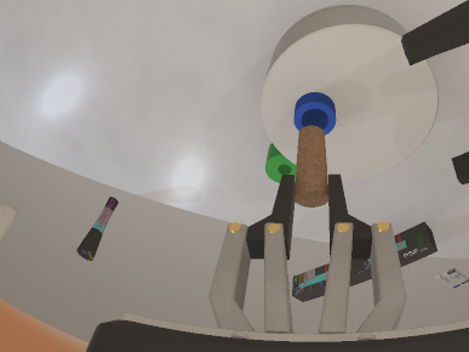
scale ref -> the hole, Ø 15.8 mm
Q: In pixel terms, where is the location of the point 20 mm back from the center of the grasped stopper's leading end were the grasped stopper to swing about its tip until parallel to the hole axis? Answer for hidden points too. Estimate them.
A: [310, 158]
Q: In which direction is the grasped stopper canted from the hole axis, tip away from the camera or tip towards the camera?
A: Towards
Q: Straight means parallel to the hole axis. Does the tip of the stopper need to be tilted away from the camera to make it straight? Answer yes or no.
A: yes
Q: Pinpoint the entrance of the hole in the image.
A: [314, 120]
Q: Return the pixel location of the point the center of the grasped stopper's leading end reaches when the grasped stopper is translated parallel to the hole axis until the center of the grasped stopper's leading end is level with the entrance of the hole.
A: [312, 120]
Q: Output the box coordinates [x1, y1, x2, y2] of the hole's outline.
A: [300, 108, 328, 132]
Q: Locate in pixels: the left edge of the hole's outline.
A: [300, 120]
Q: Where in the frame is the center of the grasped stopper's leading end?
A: [311, 134]
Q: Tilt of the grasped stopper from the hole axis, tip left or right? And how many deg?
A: 1° left
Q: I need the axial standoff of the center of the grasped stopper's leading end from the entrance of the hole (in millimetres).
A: 13
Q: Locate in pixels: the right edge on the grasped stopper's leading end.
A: [324, 134]
